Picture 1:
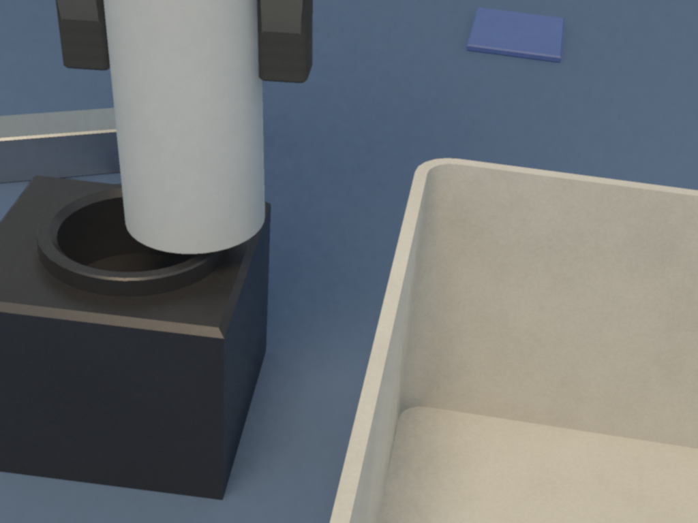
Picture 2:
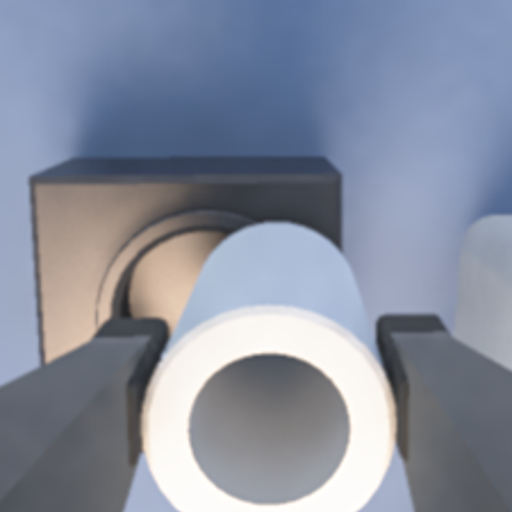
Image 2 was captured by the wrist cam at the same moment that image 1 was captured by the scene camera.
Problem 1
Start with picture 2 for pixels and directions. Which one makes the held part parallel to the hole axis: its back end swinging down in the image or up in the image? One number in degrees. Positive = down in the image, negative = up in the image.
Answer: 0
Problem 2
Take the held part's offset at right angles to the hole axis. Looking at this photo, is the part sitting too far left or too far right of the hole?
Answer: It's sitting too far right.
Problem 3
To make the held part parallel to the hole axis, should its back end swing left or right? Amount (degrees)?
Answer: 2° right
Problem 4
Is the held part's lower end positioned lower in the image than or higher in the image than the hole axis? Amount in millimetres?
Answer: 3.4 mm higher
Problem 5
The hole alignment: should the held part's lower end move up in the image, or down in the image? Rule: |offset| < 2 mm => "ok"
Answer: down
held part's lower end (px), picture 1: [195, 217]
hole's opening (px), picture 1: [133, 227]
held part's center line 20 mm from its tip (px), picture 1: [190, 133]
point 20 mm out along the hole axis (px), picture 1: [130, 143]
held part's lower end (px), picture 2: [276, 302]
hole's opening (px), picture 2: [207, 319]
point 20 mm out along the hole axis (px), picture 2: [201, 350]
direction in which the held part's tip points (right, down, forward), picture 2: [-0.04, -0.19, 0.98]
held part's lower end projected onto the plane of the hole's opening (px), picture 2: [276, 300]
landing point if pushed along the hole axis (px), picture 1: [195, 225]
